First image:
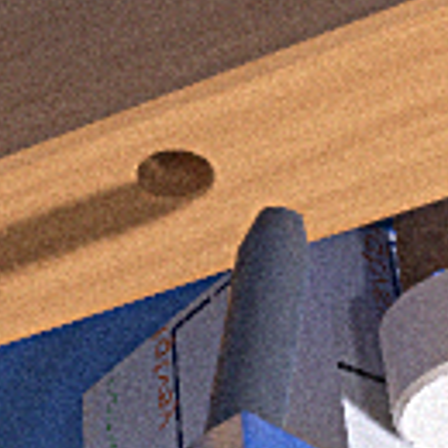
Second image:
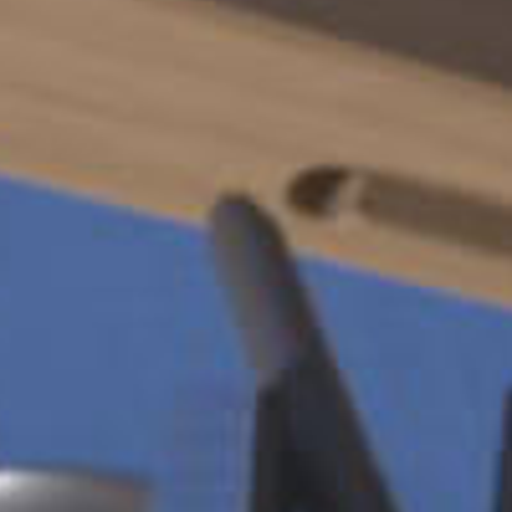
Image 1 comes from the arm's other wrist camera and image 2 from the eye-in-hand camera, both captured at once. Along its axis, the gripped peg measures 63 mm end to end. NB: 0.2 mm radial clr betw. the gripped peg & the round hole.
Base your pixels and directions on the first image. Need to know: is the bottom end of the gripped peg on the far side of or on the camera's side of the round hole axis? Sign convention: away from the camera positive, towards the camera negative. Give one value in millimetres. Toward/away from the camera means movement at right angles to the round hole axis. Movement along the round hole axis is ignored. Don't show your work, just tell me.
-1.3
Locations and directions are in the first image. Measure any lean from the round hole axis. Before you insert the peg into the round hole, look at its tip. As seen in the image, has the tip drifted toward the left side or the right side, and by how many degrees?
The right side, 15 degrees
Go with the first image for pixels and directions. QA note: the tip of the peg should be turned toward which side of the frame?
Left
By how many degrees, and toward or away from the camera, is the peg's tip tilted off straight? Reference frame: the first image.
13 degrees, toward the camera.
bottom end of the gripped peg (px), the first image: [281, 216]
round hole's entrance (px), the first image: [173, 177]
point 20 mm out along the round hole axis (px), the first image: [184, 340]
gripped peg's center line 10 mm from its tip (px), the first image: [265, 310]
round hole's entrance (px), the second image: [328, 196]
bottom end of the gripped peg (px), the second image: [231, 208]
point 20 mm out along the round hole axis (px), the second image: [321, 359]
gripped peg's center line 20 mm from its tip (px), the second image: [294, 374]
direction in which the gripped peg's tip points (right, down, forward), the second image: [-0.33, -0.69, 0.64]
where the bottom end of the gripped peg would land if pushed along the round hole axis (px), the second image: [236, 152]
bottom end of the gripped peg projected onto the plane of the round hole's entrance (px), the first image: [274, 159]
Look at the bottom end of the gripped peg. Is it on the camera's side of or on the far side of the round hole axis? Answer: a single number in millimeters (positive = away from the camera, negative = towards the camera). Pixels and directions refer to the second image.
-5.2
